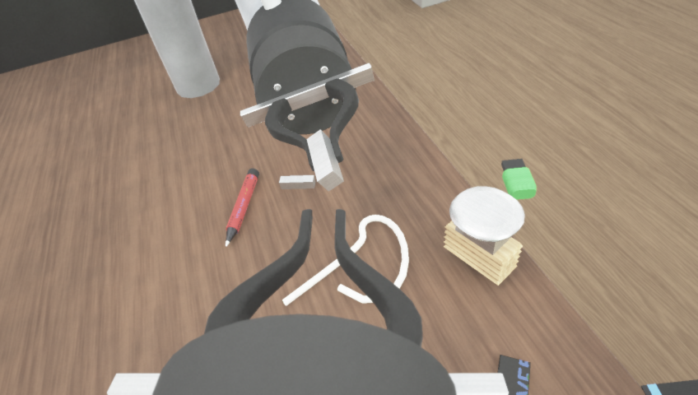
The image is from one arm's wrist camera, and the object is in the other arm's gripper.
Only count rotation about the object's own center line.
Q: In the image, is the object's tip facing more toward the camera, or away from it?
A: Toward
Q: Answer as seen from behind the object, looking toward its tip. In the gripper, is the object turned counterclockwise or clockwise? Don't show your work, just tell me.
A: Clockwise
